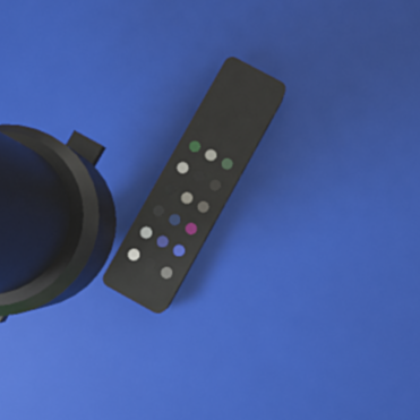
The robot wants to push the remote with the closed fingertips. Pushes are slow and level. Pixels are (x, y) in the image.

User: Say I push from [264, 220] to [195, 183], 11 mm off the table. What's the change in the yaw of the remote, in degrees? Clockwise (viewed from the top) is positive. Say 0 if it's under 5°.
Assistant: 0
